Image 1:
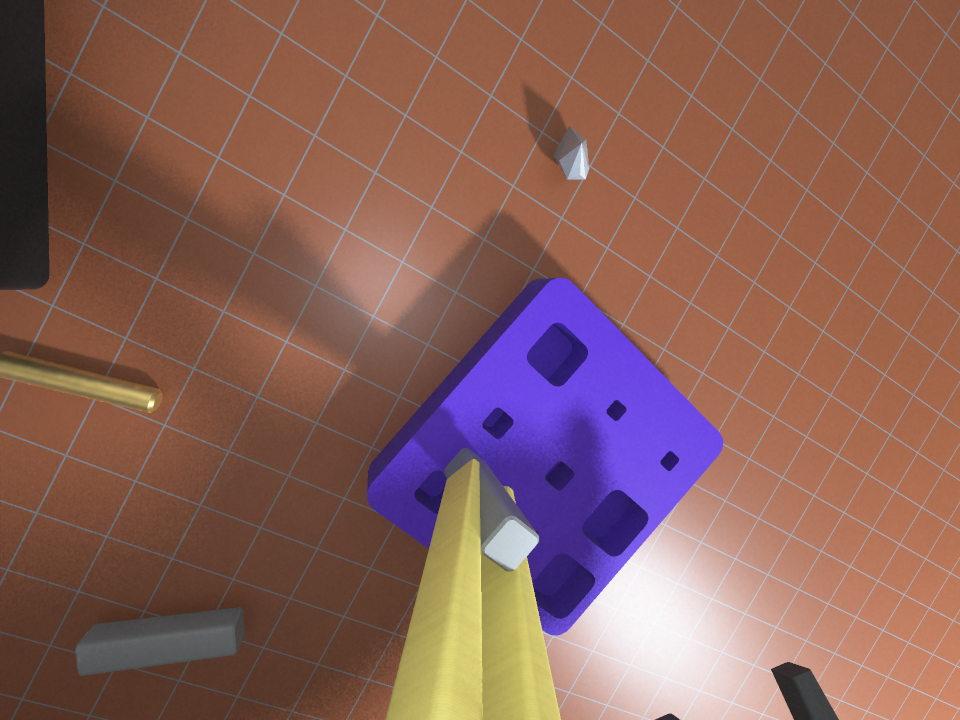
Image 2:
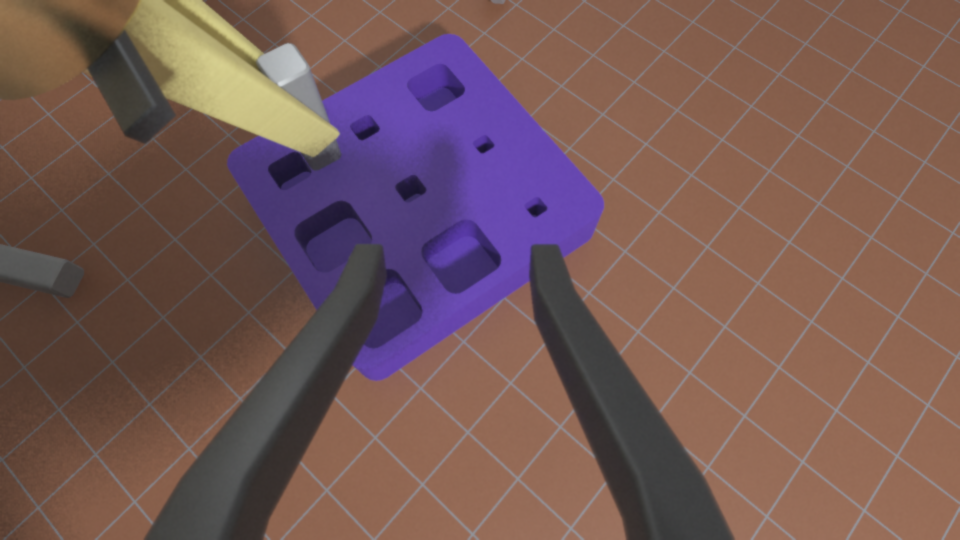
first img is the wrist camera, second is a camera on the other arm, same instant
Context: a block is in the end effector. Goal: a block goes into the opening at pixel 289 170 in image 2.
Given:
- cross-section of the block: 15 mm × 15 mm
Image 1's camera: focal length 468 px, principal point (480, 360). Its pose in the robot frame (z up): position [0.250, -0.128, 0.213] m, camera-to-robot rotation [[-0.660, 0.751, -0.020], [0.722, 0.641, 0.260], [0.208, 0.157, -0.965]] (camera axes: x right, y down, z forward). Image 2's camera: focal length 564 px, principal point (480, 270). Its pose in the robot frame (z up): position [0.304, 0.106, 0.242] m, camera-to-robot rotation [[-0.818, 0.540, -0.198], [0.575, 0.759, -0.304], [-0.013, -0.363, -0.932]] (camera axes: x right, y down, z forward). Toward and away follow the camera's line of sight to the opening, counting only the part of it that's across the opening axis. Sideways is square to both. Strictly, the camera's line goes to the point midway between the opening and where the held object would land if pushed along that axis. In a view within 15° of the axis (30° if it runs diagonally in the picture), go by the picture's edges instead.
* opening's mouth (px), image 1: (437, 492)
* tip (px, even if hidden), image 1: (465, 467)
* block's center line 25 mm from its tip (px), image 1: (481, 494)
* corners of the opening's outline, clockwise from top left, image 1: (436, 467), (463, 488), (439, 517), (411, 495)
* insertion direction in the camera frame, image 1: [-0.21, -0.16, 0.97]
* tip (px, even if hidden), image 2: (321, 153)
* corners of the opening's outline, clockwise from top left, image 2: (265, 167), (296, 149), (314, 174), (282, 192)
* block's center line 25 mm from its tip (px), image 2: (307, 120)
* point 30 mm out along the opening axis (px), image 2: (264, 130)
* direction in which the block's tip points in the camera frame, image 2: [-0.04, 0.33, 0.94]
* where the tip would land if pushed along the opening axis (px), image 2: (322, 155)
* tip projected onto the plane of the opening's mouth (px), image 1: (464, 466)
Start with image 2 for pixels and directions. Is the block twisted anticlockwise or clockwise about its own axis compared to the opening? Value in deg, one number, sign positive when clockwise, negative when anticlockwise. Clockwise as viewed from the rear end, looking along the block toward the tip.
0.7
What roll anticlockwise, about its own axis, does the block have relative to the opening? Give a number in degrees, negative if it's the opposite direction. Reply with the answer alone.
-0.7
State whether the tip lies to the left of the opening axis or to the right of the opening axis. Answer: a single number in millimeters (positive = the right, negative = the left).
15.8
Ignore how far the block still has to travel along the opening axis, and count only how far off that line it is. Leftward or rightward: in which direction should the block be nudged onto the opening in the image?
Leftward
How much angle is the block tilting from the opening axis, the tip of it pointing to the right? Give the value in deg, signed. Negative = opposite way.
-1.6
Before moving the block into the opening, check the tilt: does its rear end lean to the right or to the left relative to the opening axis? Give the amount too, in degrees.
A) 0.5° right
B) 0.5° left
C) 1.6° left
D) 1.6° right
D
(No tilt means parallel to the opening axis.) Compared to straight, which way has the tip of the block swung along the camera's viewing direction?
Away from the camera
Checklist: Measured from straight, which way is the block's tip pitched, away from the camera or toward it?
The tip is pitched 3.3° away from the camera.
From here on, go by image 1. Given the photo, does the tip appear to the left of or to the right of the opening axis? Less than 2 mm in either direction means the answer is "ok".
right
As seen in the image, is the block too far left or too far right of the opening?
Too far right
